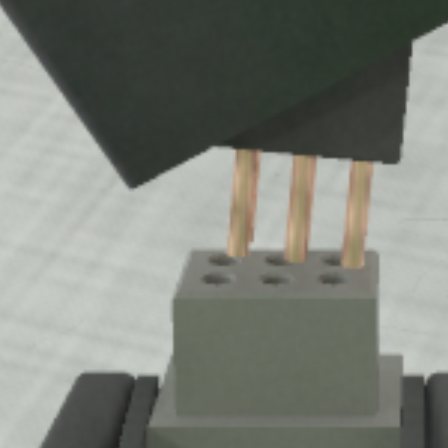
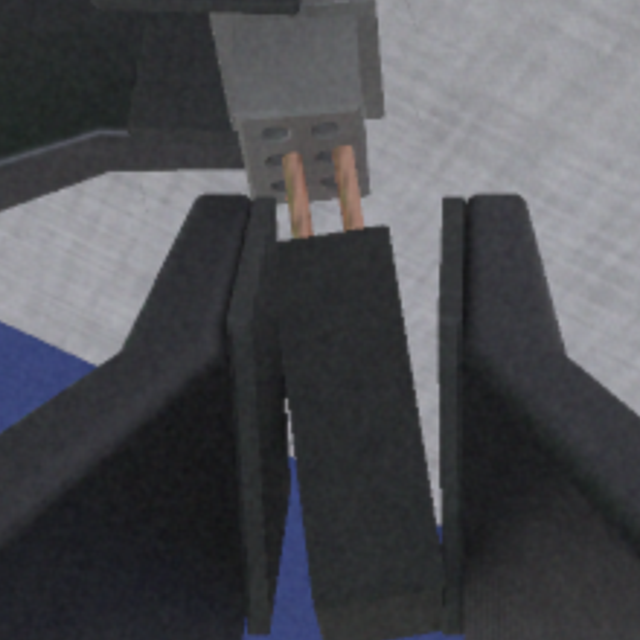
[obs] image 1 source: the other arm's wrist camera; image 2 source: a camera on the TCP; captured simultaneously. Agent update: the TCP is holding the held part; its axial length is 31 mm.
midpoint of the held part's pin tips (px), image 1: [296, 252]
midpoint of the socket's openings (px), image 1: [278, 269]
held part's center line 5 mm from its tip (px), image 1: [303, 173]
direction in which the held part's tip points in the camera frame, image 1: [-0.10, 0.98, 0.18]
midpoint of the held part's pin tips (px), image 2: [320, 175]
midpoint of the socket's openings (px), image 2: [305, 160]
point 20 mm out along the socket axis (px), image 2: [317, 426]
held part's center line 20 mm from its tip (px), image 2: [359, 451]
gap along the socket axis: 0.7 mm
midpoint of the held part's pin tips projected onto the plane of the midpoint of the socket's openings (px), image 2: [320, 167]
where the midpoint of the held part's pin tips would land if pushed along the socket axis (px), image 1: [296, 263]

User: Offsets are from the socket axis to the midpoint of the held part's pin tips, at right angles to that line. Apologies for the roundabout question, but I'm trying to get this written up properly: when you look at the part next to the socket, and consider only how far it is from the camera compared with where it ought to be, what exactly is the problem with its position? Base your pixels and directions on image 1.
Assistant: It's too far from the camera

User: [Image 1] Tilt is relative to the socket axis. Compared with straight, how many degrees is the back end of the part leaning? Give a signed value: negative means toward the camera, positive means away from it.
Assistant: +4°

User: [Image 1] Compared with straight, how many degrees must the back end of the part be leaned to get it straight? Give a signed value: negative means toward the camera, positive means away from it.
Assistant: -4°

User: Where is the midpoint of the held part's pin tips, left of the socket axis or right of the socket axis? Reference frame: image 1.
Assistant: right

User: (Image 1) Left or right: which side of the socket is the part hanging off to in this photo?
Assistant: right

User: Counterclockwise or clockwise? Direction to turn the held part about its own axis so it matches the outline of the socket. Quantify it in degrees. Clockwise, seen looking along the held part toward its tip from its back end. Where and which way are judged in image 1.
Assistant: 0°

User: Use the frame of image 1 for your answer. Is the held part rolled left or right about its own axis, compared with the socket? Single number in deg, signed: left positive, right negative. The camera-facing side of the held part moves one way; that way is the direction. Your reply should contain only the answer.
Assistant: 0

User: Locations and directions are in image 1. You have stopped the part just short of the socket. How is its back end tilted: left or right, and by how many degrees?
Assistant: Right, 6°

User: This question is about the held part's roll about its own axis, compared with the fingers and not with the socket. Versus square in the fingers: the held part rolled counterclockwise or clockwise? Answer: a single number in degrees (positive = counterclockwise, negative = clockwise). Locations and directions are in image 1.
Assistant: -1

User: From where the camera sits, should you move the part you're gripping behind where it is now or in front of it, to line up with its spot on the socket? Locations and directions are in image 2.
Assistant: In front
